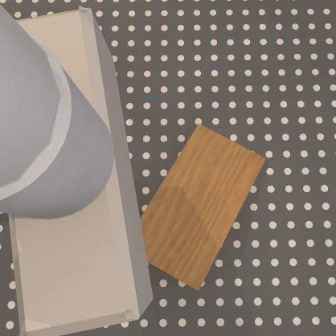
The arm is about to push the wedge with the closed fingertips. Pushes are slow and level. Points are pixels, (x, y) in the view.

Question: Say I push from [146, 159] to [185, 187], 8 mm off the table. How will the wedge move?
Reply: It slides, and turns clockwise by about 20° (seen from above).
